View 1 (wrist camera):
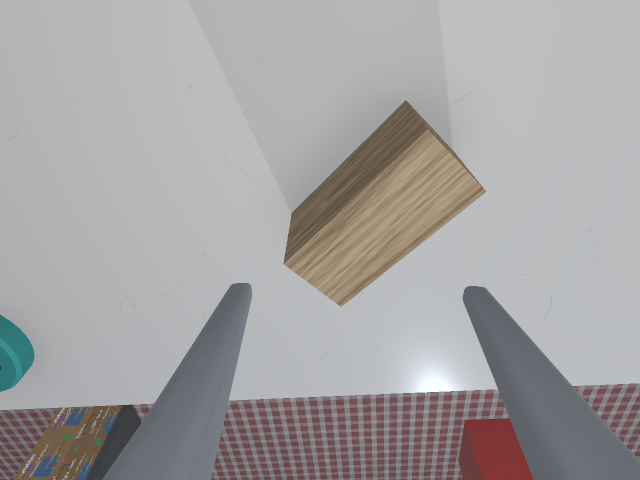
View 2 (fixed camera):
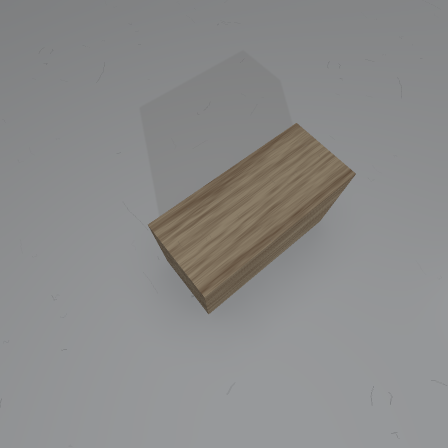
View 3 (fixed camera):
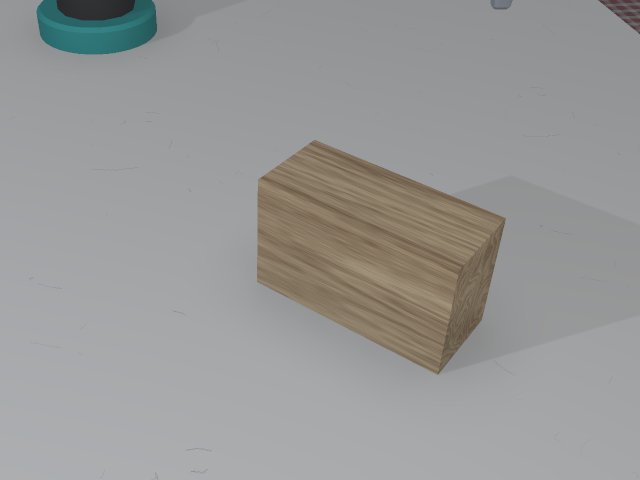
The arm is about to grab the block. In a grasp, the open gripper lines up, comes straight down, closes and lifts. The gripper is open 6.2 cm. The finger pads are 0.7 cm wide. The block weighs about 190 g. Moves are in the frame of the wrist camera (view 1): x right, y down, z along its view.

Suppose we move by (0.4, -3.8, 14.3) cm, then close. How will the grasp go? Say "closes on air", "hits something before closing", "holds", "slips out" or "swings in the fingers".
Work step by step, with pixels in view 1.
Open fingertips: (295, 204) and (391, 205)
Their height above the table: 1.9 cm
Way in: a finger hits the block at (411, 239).
Answer: hits something before closing

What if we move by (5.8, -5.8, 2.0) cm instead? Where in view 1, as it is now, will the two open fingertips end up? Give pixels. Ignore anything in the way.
(431, 115) and (613, 117)

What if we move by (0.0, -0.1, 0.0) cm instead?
(251, 287) and (463, 290)
